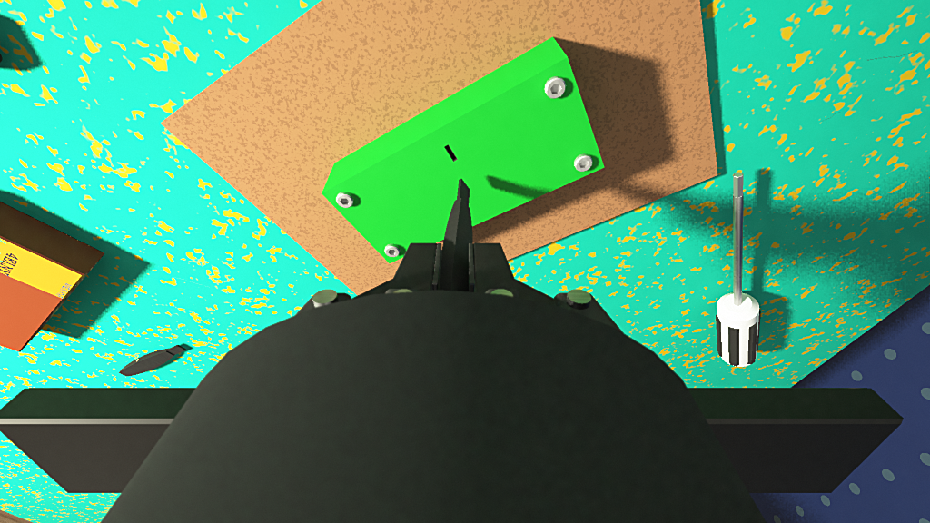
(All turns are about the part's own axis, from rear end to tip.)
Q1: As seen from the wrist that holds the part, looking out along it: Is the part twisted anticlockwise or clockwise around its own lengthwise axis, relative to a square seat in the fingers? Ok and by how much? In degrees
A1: 31 degrees anticlockwise
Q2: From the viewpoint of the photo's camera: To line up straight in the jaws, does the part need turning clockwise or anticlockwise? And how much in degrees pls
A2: 31 degrees clockwise
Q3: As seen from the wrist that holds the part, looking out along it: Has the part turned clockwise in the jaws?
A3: no
